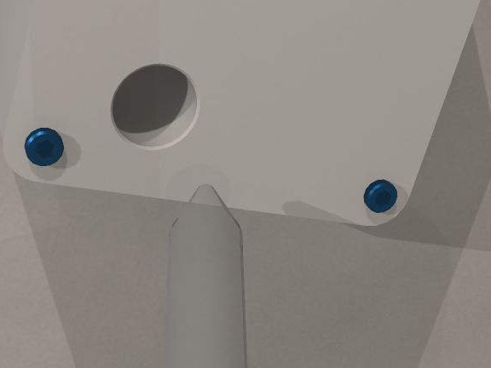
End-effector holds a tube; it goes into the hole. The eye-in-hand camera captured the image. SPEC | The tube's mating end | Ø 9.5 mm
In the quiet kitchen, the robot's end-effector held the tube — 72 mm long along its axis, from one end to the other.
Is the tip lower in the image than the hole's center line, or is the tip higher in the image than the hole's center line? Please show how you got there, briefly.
Tip at (205,190), hole at (155,107)
Gap along the axis ≈ 8.5 mm
Pushed straight in, it lands at (188,165)
Its miss has a component of 61.8 px toward the bottom of the picture
Scale that way ≈ 6.51 px/mm
Offset = 61.8 / 6.51 = 9.5 mm
So: Lower
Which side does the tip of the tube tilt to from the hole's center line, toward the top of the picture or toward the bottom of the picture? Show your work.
Tip at (205,190)
20 mm back along its center line: (205,303)
If it were straight, that would be at (253,260)
The difference has a component of 42.1 px toward the bottom of the picture
At about 7.19 px/mm, that's 42.1 / 7.19 = 5.9 mm
Its back end leans asin(5.9 / 20) = 17° that way, so its tip points toward the top of the picture
So: Up
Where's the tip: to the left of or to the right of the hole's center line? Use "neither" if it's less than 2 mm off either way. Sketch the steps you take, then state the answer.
Tip at (205,190), hole at (155,107)
Gap along the axis ≈ 8.5 mm
Pushed straight in, it lands at (188,165)
Its miss has a component of 31.8 px to the right
Scale that way ≈ 6.89 px/mm
Offset = 31.8 / 6.89 = 4.6 mm
So: Right
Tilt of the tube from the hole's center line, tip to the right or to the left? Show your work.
Tip at (205,190)
20 mm back along its center line: (205,303)
If it were straight, that would be at (253,260)
The difference has a component of 44.1 px to the left
At about 8.02 px/mm, that's 44.1 / 8.02 = 5.5 mm
Its back end leans asin(5.5 / 20) = 16° that way, so its tip points to the right
So: Right
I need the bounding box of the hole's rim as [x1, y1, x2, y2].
[113, 66, 197, 147]
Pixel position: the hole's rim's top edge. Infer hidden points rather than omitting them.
(154,66)
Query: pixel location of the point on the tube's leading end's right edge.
(214,190)
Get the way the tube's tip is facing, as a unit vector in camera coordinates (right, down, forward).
[-0.01, -0.64, 0.77]
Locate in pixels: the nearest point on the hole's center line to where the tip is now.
(171,130)
